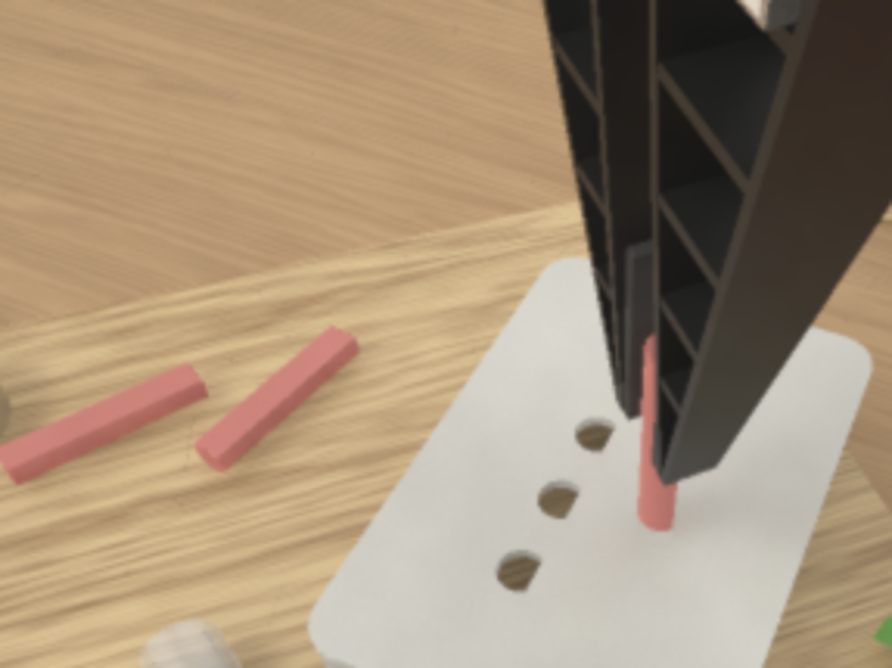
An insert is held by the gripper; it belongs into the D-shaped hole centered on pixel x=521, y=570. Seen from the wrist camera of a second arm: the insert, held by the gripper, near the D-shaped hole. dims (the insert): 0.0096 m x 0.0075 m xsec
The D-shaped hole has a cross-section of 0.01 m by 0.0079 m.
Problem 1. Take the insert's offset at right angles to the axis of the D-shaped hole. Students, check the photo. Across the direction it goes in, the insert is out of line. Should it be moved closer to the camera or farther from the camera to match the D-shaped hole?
Closer

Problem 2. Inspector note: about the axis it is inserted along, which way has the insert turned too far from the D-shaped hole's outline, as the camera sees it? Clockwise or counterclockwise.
counterclockwise

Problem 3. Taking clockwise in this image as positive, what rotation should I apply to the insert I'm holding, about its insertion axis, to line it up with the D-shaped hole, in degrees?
+15.7°

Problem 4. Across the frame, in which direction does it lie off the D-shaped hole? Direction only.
right
